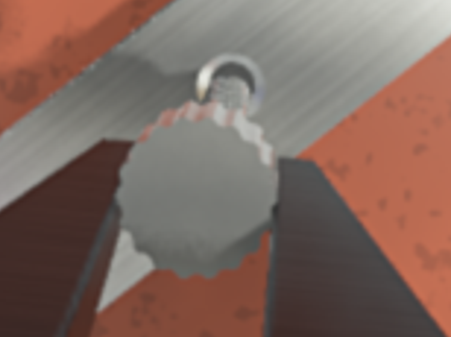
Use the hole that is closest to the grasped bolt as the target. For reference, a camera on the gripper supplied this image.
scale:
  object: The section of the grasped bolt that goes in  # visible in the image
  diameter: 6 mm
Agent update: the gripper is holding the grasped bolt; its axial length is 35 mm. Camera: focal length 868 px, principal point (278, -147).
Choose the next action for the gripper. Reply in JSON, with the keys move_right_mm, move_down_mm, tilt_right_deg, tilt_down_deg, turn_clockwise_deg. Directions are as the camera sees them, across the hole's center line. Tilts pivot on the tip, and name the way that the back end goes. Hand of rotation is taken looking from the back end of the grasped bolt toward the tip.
{"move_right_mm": 0.0, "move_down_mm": 0.1, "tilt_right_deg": 0, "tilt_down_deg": 0, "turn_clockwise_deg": 0}
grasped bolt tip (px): (227, 97)
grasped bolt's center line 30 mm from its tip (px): (202, 178)
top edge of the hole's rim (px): (231, 63)
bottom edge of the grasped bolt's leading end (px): (227, 120)
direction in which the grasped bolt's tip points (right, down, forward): [0.02, 0.03, 1.00]
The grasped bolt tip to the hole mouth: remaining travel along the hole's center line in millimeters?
Can't tell exactly from nearly end-on: roughly 4 to 17 mm. A side view would settle it.
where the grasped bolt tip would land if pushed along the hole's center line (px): (231, 86)
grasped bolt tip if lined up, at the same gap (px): (227, 98)
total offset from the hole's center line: 0.1 mm
